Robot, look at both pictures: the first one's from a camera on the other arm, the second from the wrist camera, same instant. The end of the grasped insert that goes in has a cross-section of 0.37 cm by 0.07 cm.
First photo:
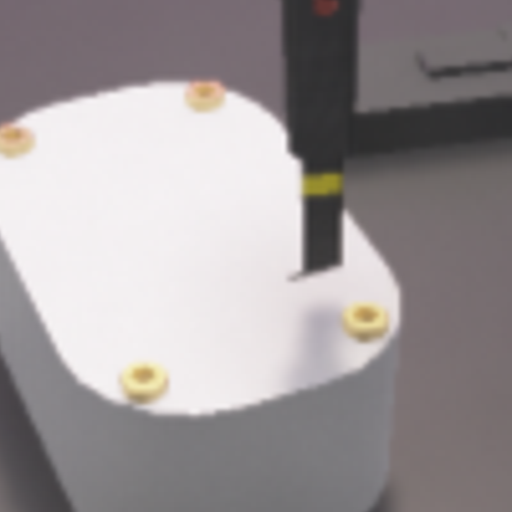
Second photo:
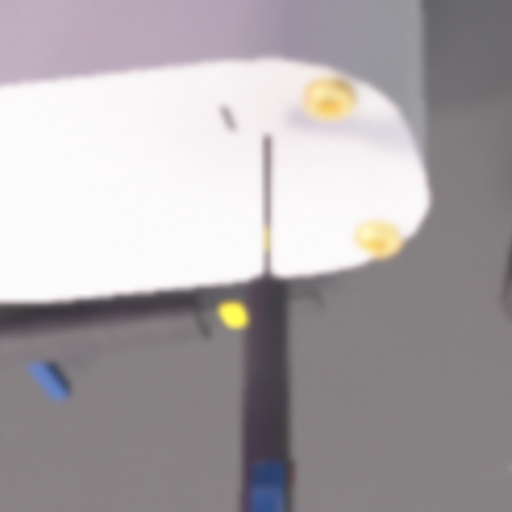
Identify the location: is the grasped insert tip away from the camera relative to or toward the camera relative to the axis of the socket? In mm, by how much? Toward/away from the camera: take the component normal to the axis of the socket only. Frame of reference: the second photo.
Toward, 1 mm
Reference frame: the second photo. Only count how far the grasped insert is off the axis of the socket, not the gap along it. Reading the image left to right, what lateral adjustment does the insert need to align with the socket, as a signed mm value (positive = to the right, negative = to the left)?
-3 mm
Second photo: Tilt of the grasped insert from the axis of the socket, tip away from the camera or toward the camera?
Toward
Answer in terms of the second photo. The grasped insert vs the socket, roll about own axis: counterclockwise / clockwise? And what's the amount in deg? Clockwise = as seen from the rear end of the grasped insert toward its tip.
Hard to tell from this view: somewhere between 25° clockwise and 6° counterclockwise. I'd look again from closer, or from another side.
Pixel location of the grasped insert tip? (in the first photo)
(321, 268)
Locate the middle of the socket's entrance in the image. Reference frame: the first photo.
(306, 273)
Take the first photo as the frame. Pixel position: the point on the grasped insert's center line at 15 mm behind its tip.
(321, 134)
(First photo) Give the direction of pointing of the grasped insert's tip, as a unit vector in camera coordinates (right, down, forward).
[0.05, 0.73, 0.68]
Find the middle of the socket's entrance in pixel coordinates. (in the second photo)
(228, 118)
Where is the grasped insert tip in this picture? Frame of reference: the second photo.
(266, 145)
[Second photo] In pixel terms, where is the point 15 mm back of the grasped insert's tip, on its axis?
(266, 307)
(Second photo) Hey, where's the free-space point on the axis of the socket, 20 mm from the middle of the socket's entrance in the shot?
(220, 329)
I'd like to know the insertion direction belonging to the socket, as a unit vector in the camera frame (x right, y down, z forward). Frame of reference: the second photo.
[-0.03, -0.86, 0.51]
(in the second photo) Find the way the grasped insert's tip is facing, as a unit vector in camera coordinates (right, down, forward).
[-0.04, -0.87, 0.48]
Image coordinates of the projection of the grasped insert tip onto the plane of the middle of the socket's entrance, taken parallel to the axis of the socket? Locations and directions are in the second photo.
(267, 114)
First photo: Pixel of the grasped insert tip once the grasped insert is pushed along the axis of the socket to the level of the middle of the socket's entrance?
(320, 294)
